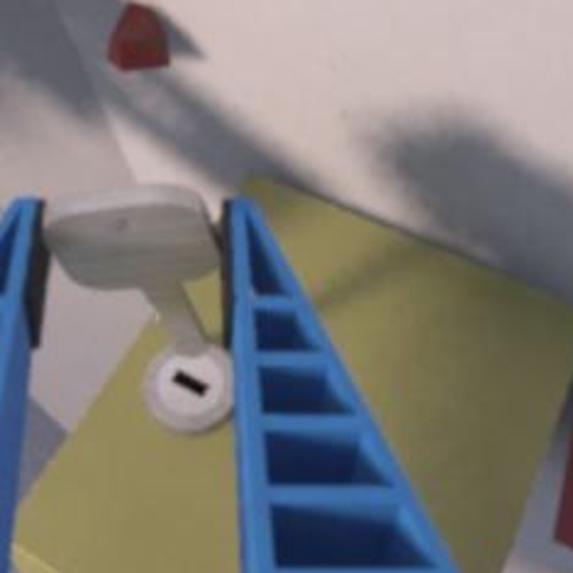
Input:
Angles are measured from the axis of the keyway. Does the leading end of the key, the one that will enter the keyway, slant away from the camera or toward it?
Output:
away
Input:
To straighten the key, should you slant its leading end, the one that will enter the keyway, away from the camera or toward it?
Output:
toward
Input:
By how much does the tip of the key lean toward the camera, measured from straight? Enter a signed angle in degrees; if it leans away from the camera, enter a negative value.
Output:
-5°
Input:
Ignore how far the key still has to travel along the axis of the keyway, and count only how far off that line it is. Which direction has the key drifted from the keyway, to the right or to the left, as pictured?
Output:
It has drifted to the right.
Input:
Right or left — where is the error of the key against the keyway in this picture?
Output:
Right
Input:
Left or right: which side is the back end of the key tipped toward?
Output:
Left
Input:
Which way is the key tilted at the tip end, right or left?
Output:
Right
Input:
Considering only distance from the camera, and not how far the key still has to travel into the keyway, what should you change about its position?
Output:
Move it closer to the camera
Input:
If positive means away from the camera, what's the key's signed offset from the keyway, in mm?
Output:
+1.9 mm
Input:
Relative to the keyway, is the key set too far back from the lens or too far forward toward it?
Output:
Too far back from the lens, 1.9 mm.
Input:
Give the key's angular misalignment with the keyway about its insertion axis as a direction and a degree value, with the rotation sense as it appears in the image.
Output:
anticlockwise 31 deg
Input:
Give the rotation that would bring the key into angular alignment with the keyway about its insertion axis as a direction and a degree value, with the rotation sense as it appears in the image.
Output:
clockwise 31 deg
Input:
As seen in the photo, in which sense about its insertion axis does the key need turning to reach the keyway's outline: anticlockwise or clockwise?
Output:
clockwise
